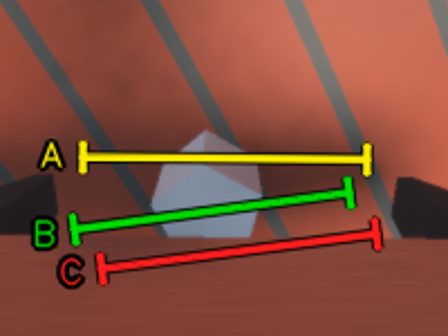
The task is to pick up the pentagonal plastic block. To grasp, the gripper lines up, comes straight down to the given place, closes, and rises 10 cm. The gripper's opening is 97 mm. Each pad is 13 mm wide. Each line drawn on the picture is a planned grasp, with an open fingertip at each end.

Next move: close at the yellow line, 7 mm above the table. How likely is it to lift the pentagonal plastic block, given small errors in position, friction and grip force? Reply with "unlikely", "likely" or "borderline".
likely
